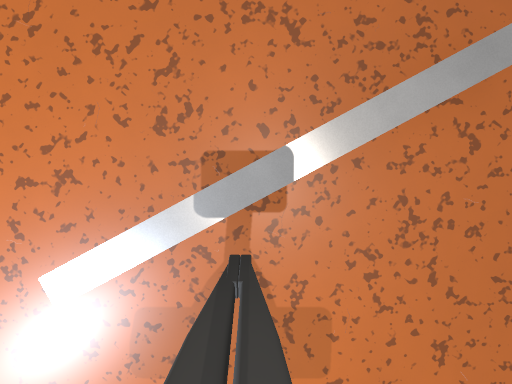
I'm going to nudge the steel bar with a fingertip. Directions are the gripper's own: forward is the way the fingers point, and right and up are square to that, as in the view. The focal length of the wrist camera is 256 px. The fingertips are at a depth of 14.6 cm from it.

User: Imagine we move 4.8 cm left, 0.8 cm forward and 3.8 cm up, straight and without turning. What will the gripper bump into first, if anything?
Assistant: The steel bar
